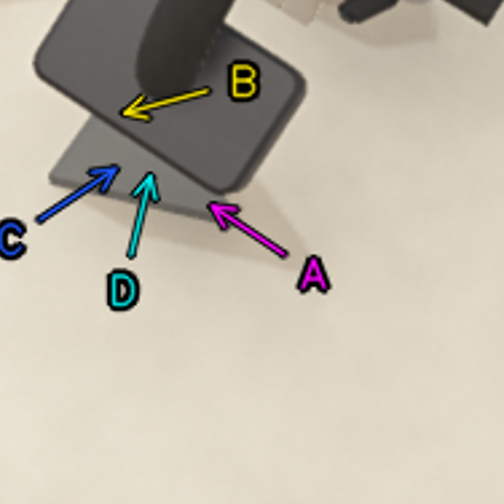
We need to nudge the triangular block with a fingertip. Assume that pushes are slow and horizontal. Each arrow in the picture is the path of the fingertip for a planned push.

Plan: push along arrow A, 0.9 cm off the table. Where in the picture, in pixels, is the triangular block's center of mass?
[139, 156]

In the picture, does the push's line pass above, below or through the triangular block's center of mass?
Through it

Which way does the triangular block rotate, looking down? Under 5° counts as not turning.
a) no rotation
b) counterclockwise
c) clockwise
a
